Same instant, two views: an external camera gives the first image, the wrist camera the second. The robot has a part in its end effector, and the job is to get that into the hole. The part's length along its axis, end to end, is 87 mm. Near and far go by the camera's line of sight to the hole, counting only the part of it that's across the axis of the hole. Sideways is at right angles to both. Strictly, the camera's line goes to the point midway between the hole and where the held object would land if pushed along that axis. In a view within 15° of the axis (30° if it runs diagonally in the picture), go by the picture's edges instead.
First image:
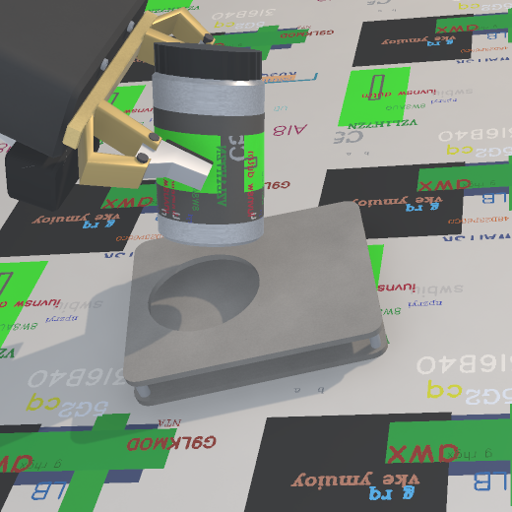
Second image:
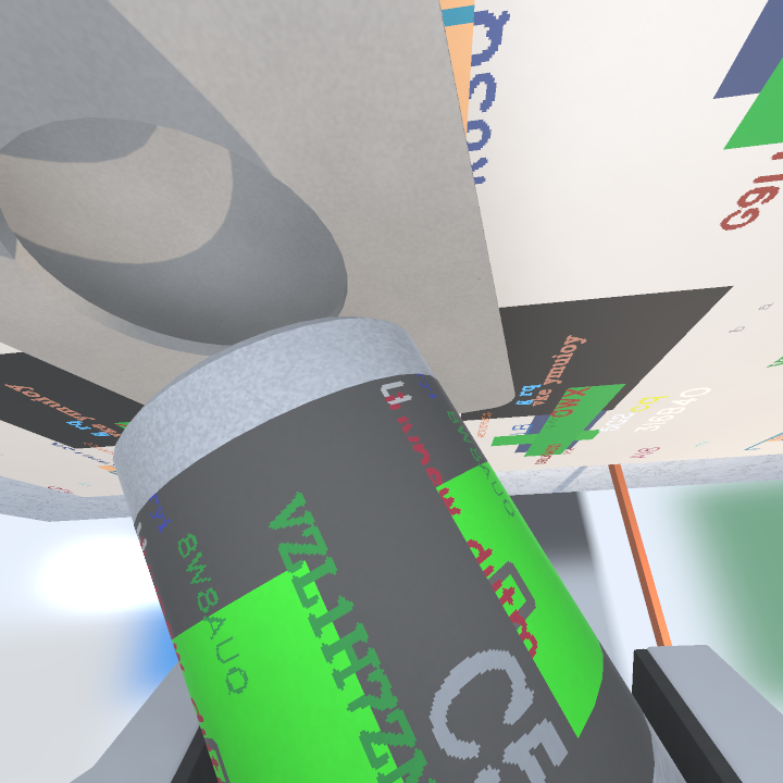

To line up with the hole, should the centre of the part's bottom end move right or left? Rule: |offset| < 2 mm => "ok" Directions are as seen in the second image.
left
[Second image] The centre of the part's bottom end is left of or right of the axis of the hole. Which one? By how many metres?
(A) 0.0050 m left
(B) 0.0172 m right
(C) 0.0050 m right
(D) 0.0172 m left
B
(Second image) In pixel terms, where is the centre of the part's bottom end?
(279, 403)
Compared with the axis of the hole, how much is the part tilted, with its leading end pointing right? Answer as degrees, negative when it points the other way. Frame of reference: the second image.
-27
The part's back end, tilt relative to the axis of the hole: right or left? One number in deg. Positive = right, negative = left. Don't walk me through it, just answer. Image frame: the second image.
27
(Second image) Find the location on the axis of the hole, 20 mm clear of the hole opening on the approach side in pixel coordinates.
(171, 374)
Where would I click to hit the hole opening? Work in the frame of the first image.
(204, 291)
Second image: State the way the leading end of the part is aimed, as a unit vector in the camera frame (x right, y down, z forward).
[-0.48, -0.83, 0.28]
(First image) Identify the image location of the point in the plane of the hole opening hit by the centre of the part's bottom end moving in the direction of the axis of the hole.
(225, 269)
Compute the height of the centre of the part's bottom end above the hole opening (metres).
0.0230 m
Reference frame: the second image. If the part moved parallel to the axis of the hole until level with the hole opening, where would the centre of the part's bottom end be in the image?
(289, 296)
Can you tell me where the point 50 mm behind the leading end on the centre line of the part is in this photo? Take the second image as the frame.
(426, 707)
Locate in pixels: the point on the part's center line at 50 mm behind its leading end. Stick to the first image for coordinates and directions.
(210, 130)
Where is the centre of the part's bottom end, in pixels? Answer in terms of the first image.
(211, 234)
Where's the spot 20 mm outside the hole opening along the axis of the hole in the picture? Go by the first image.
(191, 260)
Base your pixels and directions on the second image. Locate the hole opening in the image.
(193, 278)
